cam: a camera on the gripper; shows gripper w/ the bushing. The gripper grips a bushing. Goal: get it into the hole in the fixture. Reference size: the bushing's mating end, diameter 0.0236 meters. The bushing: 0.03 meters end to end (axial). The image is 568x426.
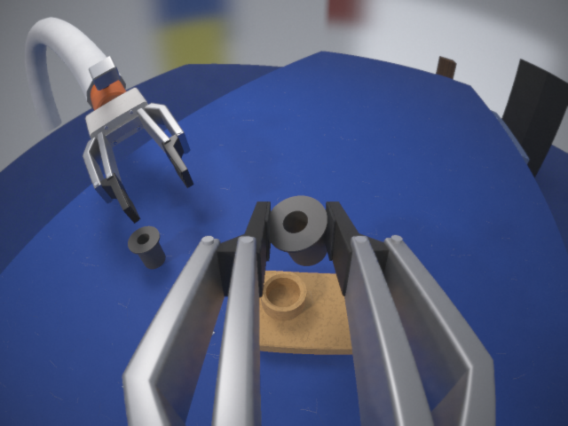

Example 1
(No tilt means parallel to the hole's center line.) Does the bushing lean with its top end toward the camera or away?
toward

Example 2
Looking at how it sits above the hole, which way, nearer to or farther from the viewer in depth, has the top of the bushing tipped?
Toward the viewer

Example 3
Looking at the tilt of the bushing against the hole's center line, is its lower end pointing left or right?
right

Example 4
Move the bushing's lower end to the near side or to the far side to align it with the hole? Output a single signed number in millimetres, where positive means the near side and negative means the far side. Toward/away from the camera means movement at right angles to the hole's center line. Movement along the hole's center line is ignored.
7

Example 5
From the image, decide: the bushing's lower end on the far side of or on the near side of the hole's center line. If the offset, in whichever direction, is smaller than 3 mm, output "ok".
far side

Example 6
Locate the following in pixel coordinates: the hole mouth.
(283, 290)

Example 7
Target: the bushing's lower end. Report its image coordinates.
(308, 247)

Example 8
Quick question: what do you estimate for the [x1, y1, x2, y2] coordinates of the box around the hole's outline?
[265, 276, 300, 305]

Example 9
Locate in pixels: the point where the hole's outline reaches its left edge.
(265, 289)

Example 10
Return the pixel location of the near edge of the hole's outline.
(281, 305)

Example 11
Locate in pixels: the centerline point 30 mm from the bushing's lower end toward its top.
(295, 221)

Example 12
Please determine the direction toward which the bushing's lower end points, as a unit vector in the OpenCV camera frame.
[0.29, 0.53, 0.79]

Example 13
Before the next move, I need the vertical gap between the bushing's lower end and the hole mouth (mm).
40 mm
